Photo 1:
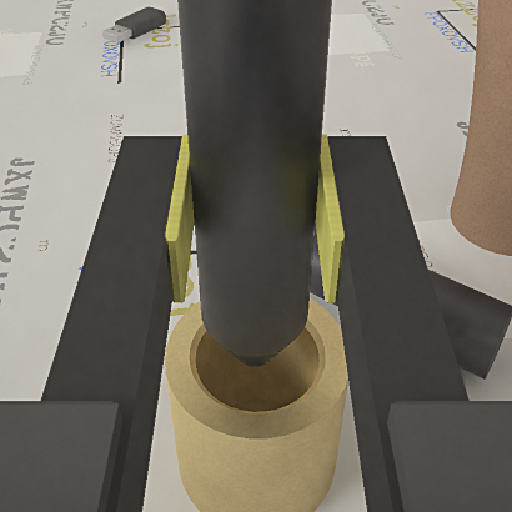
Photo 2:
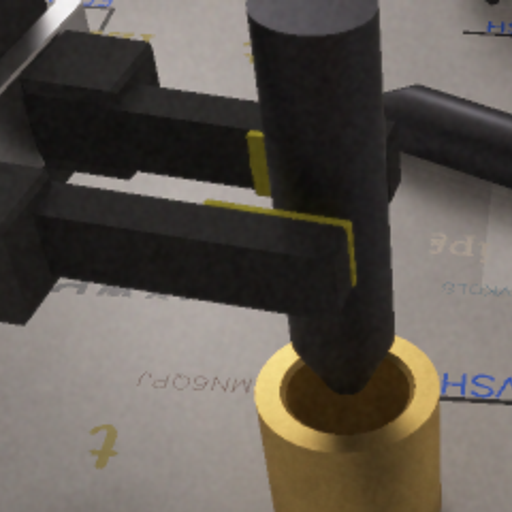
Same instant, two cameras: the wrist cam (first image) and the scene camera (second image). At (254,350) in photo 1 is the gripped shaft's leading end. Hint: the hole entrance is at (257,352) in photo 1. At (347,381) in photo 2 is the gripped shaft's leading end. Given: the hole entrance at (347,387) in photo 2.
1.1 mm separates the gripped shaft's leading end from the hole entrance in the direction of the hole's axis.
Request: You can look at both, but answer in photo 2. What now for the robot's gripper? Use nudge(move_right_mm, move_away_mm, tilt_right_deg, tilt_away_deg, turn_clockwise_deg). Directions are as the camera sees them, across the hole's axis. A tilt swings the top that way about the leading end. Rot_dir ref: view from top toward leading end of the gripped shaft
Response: nudge(0.0, -0.6, 0, 0, 0)
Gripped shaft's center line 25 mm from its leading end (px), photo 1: (254,267)
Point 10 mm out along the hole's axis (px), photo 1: (257,321)
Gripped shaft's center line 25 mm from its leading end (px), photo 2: (338,291)
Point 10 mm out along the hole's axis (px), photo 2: (344,352)
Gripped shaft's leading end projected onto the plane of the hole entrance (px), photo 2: (347,385)
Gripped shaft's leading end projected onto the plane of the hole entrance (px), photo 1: (254,353)

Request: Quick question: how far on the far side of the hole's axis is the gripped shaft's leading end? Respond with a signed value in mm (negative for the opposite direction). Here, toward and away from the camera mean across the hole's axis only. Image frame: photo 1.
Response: -0.3
